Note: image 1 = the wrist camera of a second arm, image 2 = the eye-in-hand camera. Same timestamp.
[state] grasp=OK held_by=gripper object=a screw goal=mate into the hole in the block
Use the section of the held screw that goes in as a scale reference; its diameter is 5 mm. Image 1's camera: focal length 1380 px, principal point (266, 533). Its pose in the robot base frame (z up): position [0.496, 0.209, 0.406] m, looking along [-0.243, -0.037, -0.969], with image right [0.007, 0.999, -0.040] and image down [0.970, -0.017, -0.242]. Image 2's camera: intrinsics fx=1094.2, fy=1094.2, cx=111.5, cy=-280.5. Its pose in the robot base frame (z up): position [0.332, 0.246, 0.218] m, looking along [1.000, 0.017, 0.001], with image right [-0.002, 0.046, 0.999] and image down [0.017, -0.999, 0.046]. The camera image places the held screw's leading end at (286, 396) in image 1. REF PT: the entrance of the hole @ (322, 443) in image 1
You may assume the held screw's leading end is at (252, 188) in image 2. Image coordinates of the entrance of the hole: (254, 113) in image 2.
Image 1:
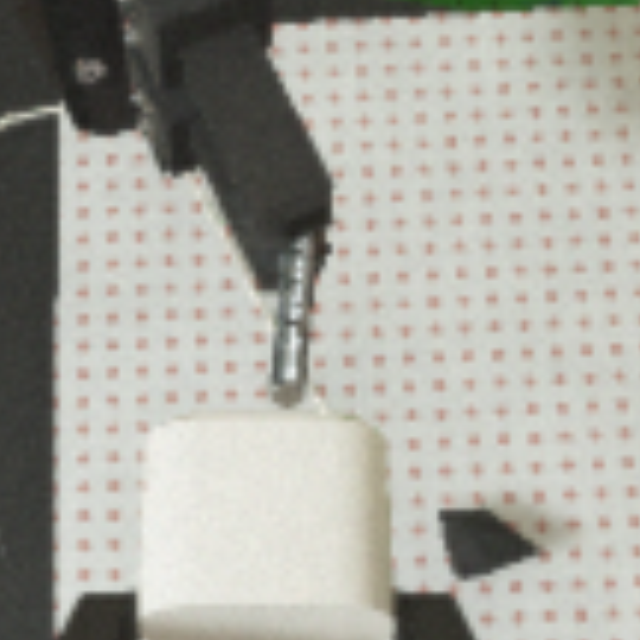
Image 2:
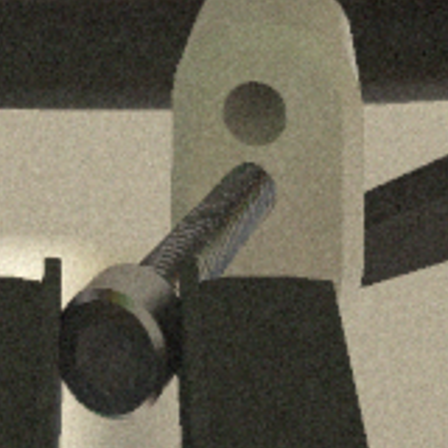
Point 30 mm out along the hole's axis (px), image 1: (318, 252)
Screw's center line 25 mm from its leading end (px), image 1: (298, 266)
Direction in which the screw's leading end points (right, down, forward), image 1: [-0.07, 0.80, -0.59]
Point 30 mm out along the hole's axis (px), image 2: (237, 252)
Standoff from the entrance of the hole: 7.0 mm
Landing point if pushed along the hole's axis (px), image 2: (255, 160)
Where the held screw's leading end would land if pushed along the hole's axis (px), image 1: (287, 443)

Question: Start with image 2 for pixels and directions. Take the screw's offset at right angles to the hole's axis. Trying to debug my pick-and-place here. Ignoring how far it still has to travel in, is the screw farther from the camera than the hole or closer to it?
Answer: Farther

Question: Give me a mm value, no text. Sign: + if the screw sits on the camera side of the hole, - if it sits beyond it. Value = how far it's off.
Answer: -4.5

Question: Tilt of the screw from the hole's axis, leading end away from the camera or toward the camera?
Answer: Away

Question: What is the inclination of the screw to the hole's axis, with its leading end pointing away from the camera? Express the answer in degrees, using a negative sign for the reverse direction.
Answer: 2.9

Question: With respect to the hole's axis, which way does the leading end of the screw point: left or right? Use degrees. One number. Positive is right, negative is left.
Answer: 12.7

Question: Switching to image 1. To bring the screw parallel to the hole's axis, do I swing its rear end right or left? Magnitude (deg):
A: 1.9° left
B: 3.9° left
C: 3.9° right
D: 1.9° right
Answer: B

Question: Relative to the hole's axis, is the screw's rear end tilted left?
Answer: No
